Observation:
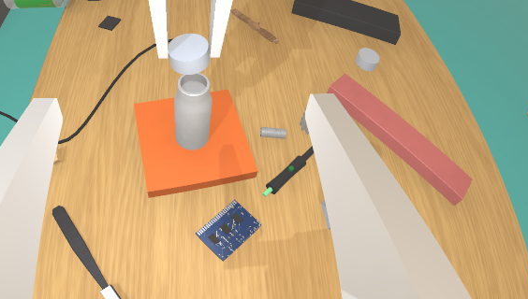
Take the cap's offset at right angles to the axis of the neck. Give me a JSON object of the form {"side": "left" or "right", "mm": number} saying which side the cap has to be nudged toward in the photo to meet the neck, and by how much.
{"side": "right", "mm": 3}
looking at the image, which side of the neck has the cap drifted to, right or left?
left
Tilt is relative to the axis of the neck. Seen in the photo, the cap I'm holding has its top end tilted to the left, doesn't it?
Yes
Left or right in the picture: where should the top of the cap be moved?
Right
